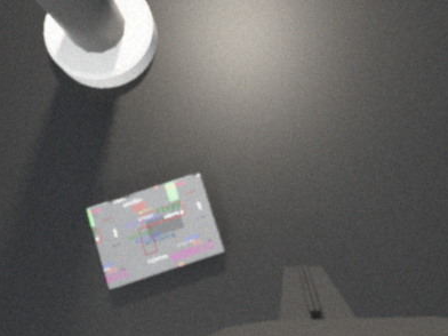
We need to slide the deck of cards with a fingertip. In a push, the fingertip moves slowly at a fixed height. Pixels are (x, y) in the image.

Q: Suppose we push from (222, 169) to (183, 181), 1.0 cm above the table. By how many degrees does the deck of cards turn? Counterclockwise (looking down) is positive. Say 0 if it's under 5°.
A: 12
